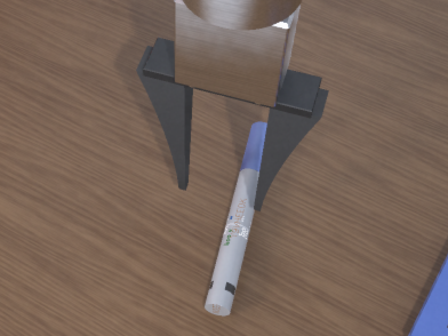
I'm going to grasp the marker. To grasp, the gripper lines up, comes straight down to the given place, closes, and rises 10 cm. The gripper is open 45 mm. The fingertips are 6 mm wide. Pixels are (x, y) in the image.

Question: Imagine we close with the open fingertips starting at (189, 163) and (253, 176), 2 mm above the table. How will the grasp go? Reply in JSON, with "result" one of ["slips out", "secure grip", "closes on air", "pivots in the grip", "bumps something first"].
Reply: {"result": "bumps something first"}
